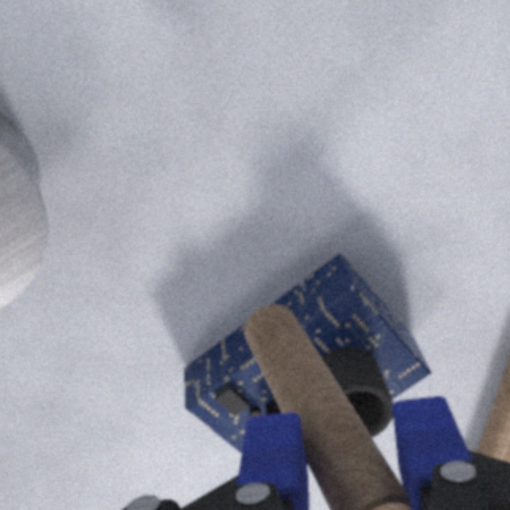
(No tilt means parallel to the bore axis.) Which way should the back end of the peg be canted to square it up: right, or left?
It should be canted left.
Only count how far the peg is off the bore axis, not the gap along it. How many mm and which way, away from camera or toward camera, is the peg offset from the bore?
37.5 mm toward the camera.
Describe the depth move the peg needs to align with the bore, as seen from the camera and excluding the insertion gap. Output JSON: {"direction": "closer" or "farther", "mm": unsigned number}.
{"direction": "farther", "mm": 37.5}
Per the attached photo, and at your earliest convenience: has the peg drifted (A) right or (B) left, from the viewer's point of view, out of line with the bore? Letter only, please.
B
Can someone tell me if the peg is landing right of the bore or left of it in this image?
It's landing left of it.
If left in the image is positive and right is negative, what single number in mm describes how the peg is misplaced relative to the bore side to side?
+14.5 mm
